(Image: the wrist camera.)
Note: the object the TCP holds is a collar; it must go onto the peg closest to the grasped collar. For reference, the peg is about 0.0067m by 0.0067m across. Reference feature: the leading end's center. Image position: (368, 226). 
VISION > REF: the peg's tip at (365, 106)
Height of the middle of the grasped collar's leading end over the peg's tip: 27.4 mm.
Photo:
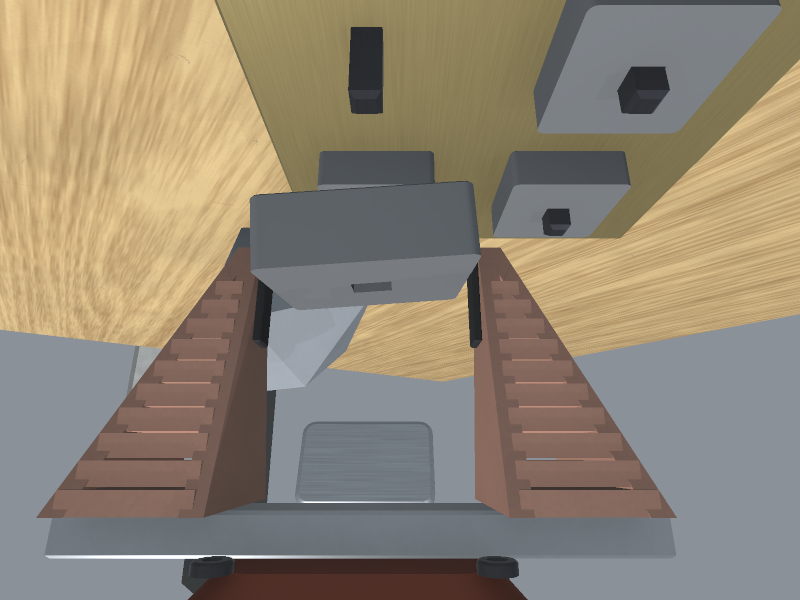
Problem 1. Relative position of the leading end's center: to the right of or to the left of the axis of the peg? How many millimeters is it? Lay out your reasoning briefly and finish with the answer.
Leading end at (368, 226), peg at (365, 106)
Gap along the axis ≈ 27.4 mm
Pushed straight on, it lands at (371, 106)
Its miss has a component of 5.2 px right
Scale that way ≈ 4.87 px/mm
Offset = 5.2 / 4.87 = 1.1 mm
=> Right, 1.1 mm
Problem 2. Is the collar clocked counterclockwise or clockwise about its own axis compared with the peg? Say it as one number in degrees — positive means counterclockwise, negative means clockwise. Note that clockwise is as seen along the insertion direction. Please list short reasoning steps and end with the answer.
Across its leading end, its midline runs from (275, 232) to (460, 220)
Matched to the peg, that would run from (275, 232) to (460, 220)
So it's rolled about 0°
=> 0
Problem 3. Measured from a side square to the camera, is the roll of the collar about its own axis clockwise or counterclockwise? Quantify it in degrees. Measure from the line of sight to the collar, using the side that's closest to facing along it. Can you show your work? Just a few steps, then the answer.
Across its leading end, its midline runs from (275, 232) to (460, 220)
Square to the camera, that would run from (274, 231) to (459, 221)
So it's rolled about 2° counterclockwise
=> Counterclockwise, 2°
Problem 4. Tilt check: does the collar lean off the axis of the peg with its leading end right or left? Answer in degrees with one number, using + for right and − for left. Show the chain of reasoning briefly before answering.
Leading end at (368, 226)
10 mm back along its center line: (371, 277)
If it were straight, that would be at (367, 275)
The difference has a component of 4.5 px right
At about 5.49 px/mm, that's 4.5 / 5.49 = 0.8 mm
Its rear end leans asin(0.8 / 10) = 5° that way, so its leading end points left
=> -5
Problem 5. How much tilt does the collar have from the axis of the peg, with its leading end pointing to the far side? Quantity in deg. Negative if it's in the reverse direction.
-7
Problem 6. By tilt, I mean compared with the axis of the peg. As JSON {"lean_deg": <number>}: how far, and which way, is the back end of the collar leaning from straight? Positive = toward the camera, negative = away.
{"lean_deg": -7}
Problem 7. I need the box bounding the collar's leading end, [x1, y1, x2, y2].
[246, 179, 474, 258]
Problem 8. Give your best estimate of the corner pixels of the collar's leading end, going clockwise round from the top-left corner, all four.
(246, 194), (474, 179), (450, 247), (295, 258)
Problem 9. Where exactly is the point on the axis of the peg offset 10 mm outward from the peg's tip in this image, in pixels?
(364, 147)
